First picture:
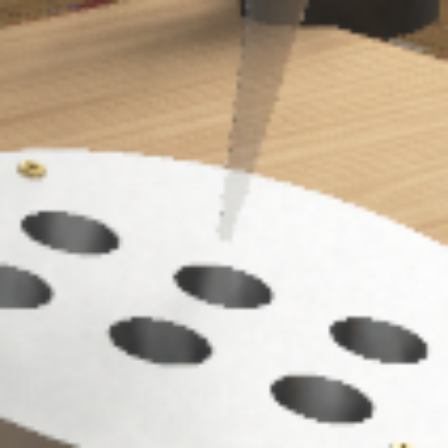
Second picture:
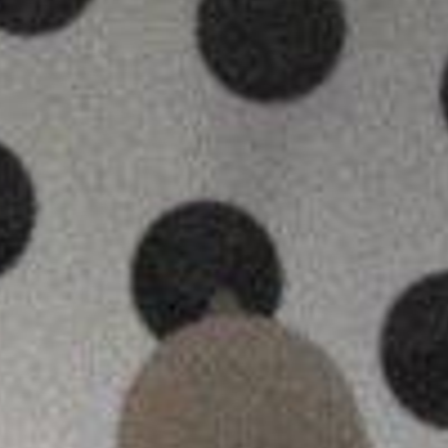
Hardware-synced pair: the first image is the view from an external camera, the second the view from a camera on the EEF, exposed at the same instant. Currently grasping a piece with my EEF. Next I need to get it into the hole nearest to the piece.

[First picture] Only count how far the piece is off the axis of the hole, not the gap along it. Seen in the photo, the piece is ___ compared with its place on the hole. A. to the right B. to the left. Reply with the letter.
B
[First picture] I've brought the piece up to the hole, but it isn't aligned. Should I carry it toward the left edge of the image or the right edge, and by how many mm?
The right edge, 1.4 mm
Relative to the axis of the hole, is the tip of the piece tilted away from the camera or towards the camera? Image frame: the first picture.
towards
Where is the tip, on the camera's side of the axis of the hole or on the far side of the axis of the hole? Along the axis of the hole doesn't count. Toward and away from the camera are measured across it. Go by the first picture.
far side
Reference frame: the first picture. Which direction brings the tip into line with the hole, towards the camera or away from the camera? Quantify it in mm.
towards, 1.1 mm
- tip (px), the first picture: (224, 239)
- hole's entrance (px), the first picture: (223, 286)
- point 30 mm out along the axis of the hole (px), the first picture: (267, 90)
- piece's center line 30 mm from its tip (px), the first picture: (269, 37)
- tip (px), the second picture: (223, 301)
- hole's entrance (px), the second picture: (206, 279)
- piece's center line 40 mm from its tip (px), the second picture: (236, 413)
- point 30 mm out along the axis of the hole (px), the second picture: (212, 324)
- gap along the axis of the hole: 6.5 mm
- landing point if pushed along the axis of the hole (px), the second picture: (221, 292)
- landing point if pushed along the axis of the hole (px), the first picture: (215, 280)
